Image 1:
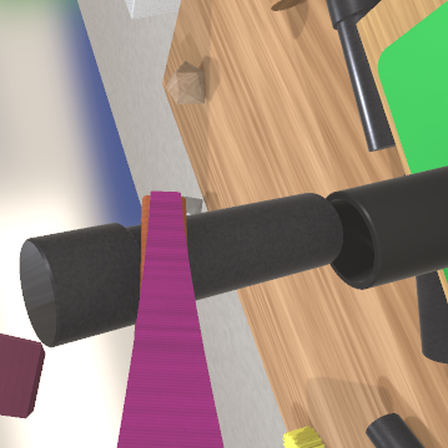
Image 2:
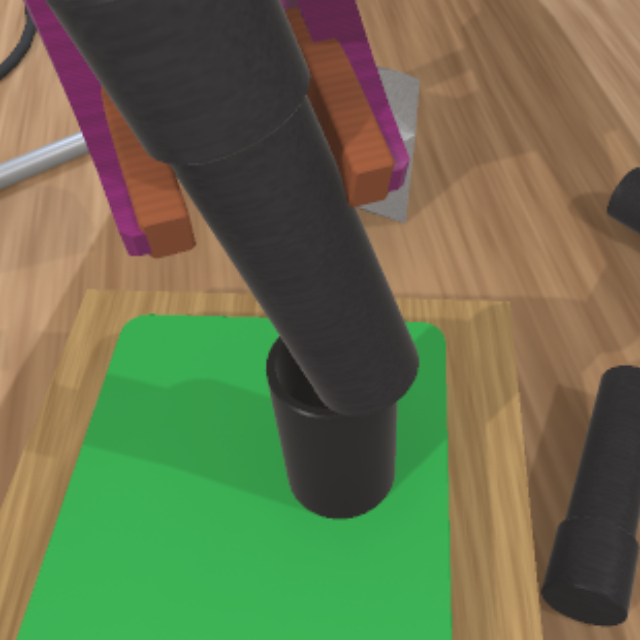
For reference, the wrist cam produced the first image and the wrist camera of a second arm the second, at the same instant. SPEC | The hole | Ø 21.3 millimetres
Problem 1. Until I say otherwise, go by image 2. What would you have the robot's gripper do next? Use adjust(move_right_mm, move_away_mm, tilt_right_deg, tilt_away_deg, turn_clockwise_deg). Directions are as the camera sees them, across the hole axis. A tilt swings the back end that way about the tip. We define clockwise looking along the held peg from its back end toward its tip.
adjust(-6.3, 5.5, 17, -2, 0)
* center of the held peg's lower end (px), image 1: [312, 229]
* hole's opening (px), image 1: [346, 240]
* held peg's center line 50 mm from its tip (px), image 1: [146, 267]
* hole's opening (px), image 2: [332, 361]
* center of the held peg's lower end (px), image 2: [367, 370]
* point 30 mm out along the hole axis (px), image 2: [322, 245]
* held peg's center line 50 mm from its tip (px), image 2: [246, 145]
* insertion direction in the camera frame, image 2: [-0.02, 0.62, 0.78]
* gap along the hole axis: 4 mm
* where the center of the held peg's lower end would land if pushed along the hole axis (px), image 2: [367, 383]
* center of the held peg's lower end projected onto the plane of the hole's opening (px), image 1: [326, 226]
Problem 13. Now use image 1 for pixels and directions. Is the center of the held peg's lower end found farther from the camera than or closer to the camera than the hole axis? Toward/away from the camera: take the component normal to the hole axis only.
farther
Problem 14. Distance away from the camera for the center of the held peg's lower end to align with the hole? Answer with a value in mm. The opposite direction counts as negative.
-7
